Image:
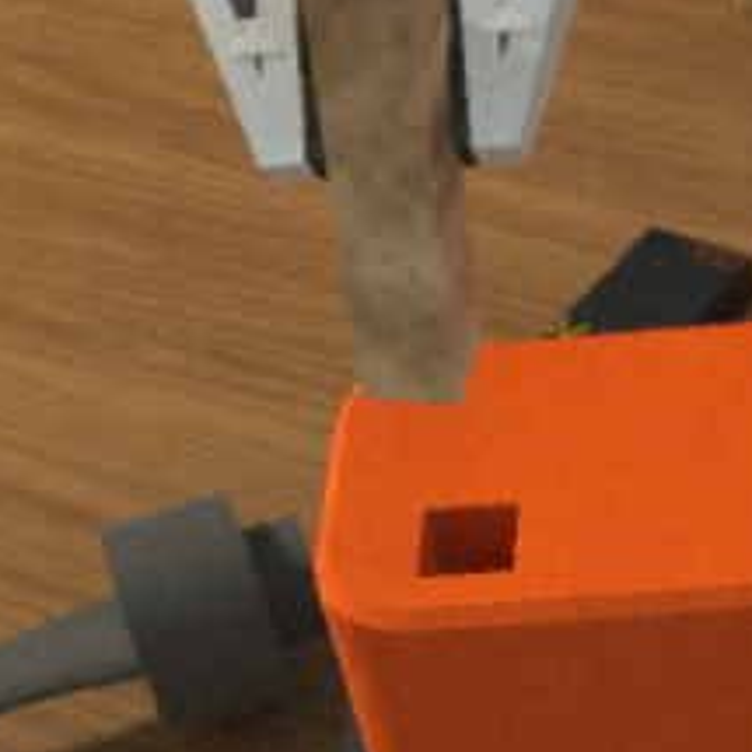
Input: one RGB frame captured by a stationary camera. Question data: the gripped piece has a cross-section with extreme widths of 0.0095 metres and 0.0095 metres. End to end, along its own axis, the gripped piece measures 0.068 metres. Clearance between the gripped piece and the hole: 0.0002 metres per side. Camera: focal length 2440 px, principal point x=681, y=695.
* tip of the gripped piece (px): x=422, y=373
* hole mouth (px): x=469, y=538
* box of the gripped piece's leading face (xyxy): [370, 342, 473, 405]
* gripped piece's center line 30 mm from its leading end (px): x=388, y=103
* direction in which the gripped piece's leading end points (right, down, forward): [0.02, 0.67, 0.74]
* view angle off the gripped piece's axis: 50°
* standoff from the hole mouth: 24.7 mm
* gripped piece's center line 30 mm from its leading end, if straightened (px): x=358, y=103
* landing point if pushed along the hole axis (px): x=467, y=559
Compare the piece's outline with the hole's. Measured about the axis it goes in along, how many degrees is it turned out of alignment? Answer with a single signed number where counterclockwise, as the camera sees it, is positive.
-8 degrees
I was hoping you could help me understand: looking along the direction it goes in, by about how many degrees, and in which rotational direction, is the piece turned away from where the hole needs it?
8° clockwise
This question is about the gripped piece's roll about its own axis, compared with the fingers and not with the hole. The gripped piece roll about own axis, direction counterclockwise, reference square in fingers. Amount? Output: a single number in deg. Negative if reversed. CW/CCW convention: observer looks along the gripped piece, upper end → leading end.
-8
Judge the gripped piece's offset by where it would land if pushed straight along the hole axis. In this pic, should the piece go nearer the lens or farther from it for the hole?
Farther
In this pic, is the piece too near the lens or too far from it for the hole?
Too near
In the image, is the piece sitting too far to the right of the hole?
No
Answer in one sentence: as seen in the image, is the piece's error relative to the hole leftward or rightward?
Its error is leftward.
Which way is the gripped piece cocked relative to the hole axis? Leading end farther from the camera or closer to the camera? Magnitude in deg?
farther, 1°
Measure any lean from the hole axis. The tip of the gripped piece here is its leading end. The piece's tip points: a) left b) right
a
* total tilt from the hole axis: 5°
